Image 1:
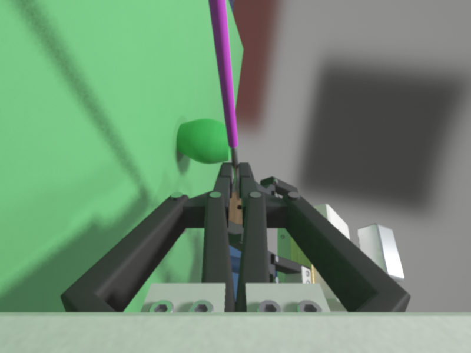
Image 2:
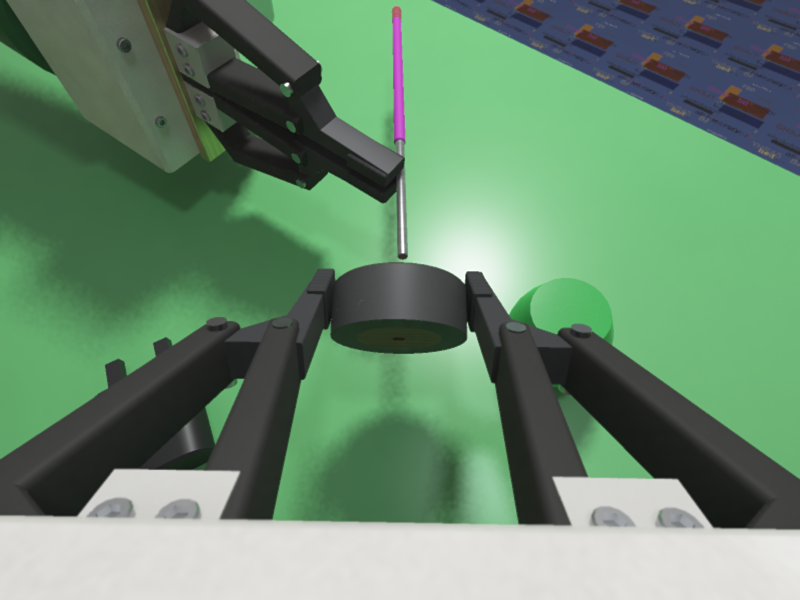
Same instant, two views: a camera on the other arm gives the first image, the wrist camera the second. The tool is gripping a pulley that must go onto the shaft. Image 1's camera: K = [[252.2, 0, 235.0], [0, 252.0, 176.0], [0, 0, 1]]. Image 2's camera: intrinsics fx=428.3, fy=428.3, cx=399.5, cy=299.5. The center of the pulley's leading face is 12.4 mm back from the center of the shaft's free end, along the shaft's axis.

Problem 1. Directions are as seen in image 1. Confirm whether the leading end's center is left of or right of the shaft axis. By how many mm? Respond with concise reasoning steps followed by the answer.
Leading end at (239, 207), shaft at (239, 198)
Gap along the axis ≈ 12.4 mm
Pushed straight on, it lands at (238, 199)
Its miss has a component of 0.6 px left
Scale that way ≈ 1.48 px/mm
Offset = 0.6 / 1.48 = 0.4 mm
Answer: Left, 0.4 mm
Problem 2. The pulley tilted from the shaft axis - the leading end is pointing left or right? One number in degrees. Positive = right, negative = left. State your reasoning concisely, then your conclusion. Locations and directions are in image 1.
Leading end at (239, 207)
10 mm back along its center line: (237, 213)
If it were straight, that would be at (240, 212)
The difference has a component of 2.7 px left
At about 1.33 px/mm, that's 2.7 / 1.33 = 2.0 mm
Its back end leans asin(2.0 / 10) = 12° that way, so its leading end points right
Answer: +12
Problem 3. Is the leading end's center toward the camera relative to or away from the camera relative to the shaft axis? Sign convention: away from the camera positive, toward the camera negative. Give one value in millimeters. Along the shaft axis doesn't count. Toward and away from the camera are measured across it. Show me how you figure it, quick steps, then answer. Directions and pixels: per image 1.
Image 1: leading end at (239, 207), shaft at (239, 198)
Image 2: leading end at (399, 288), shaft at (402, 257)
Let g be the gap along the axis, d the offset away from image 1's camera, and s the offset to the right in image 1
s ≈ -0.4 mm
In image 1 it looks 6.6 mm out along the axis: 0.45 g - 0.89 d = 6.6
In image 2 it looks 10.0 mm out along the axis: 0.8 g + 0.13 d - 0.59 s = 10.0
Solving: g = 12.4 mm, d = -1.2 mm
Answer: -1.2
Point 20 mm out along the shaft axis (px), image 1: (240, 210)
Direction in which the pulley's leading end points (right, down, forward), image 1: [0.14, -0.53, -0.84]
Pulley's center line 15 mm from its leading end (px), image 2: (398, 333)
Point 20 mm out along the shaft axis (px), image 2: (404, 308)
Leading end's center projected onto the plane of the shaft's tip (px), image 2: (399, 257)
